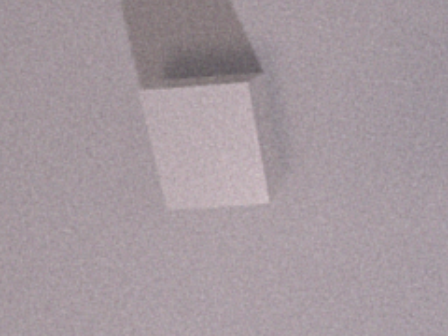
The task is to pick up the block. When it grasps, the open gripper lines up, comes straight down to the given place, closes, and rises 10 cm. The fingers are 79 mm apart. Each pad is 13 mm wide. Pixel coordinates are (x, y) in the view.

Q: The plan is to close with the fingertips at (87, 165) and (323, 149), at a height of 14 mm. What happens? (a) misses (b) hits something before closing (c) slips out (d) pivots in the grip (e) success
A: e
